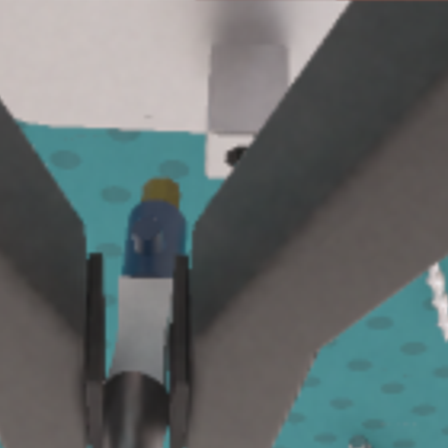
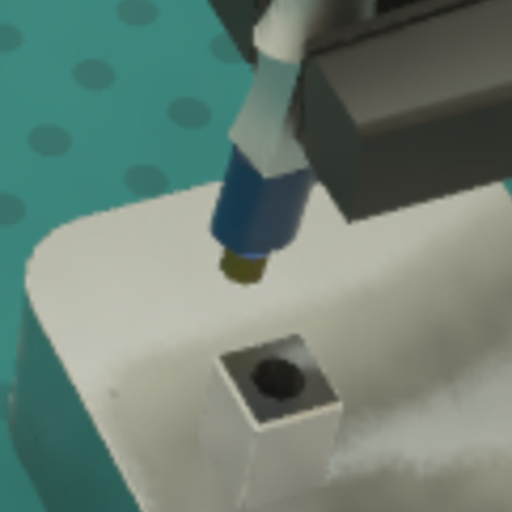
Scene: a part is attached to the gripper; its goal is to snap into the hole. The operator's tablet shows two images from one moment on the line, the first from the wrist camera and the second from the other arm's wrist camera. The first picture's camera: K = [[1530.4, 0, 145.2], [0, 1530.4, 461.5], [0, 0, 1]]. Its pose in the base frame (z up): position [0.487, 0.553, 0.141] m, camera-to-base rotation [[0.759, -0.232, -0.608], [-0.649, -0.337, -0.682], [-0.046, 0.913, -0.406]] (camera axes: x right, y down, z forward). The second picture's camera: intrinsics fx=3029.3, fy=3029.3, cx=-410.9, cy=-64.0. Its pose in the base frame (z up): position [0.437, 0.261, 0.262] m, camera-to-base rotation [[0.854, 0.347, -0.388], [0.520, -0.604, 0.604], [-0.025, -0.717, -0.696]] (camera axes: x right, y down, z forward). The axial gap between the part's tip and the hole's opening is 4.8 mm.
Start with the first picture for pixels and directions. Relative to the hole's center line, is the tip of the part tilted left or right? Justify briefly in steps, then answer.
Tip at (161, 188)
30 mm back along its center line: (136, 409)
If it were straight, that would be at (150, 427)
The difference has a component of 12.7 px left
At about 9.57 px/mm, that's 12.7 / 9.57 = 1.3 mm
Its back end leans asin(1.3 / 30) = 2° that way, so its tip points right
Answer: right
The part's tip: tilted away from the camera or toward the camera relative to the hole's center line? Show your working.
If it were straight, the part would be seen about 56° from end-on
It's seen about 49° from end-on
Its back end leans 56 - 49 = 7° toward the camera, so its tip points away from the camera
Answer: away
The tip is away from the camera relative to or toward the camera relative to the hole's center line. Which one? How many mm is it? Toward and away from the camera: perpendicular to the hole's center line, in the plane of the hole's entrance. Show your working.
The first picture: tip at (161, 188), hole at (245, 158)
The second picture: tip at (241, 269), hole at (278, 378)
Let g be the gap along the axis, d the offset away from the first picture's camera, and s the offset to the right in the first picture
s ≈ -9.4 mm
In the first picture it looks 3.5 mm out along the axis: 0.82 g + 0.58 d + 0.02 s = 3.5
In the second picture it looks 9.1 mm out along the axis: 0.63 g - 0.47 d - 0.62 s = 9.1
Solving: g = 4.8 mm, d = -0.5 mm
Answer: toward, 0.5 mm
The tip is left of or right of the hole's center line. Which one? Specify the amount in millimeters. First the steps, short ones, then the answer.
Tip at (161, 188), hole at (245, 158)
Gap along the axis ≈ 4.8 mm
Pushed straight in, it lands at (163, 153)
Its miss has a component of 82.3 px left
Scale that way ≈ 8.72 px/mm
Offset = 82.3 / 8.72 = 9.4 mm
Answer: left, 9.4 mm
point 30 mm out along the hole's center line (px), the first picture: (240, 391)
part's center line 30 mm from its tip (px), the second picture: (316, 27)
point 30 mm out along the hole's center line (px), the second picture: (325, 161)
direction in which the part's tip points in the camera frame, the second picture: [-0.08, 0.77, 0.63]
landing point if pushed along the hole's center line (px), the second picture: (234, 302)
